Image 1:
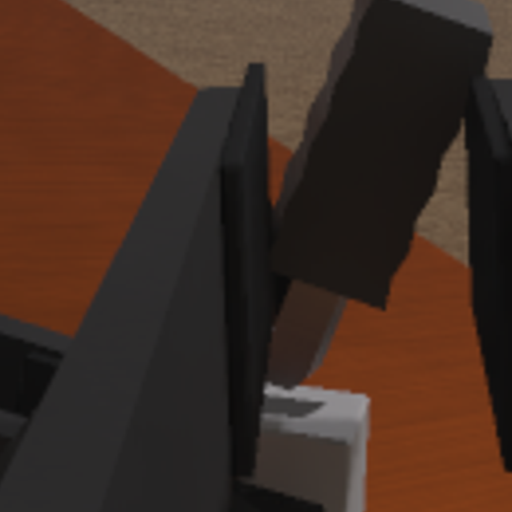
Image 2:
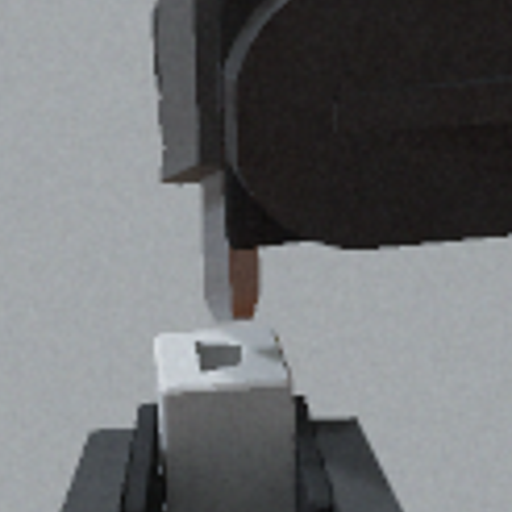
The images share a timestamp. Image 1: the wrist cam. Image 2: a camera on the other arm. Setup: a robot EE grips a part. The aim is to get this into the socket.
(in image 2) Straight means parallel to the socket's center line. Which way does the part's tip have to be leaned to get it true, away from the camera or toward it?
Away
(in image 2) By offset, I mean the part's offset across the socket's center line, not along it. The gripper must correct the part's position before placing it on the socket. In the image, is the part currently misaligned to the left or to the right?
To the right
